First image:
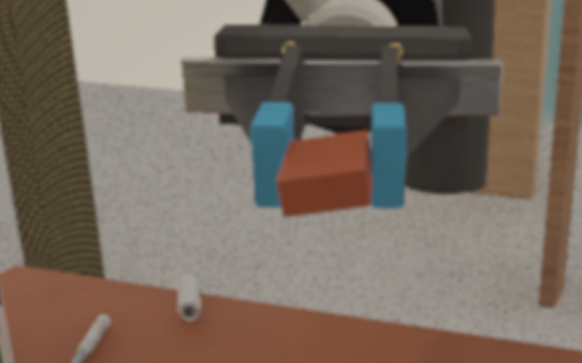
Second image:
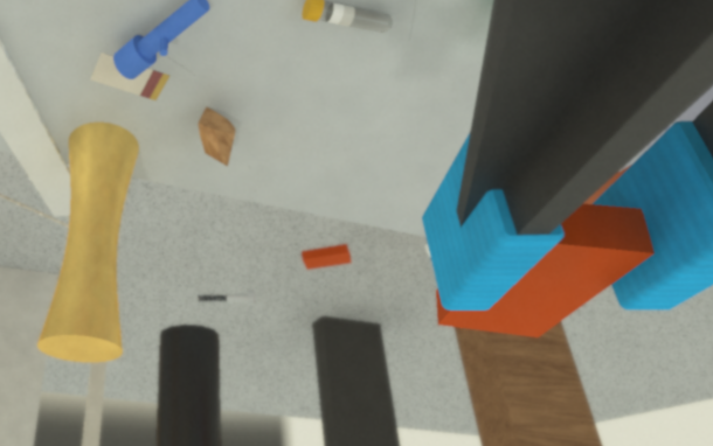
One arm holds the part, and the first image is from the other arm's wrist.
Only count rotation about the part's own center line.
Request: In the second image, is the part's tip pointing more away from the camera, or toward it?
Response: Away

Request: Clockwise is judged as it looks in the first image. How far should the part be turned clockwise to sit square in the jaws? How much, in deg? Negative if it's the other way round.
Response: 8
